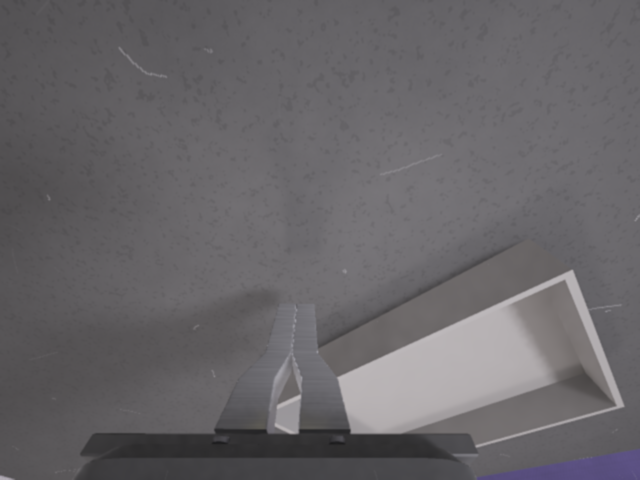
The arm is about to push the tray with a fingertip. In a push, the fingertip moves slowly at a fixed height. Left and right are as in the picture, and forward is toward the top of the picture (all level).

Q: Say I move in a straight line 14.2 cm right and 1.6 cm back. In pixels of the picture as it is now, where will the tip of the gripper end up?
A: [544, 331]

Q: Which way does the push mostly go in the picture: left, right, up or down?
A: right

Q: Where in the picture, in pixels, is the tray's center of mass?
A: [426, 382]

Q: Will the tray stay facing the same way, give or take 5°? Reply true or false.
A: false
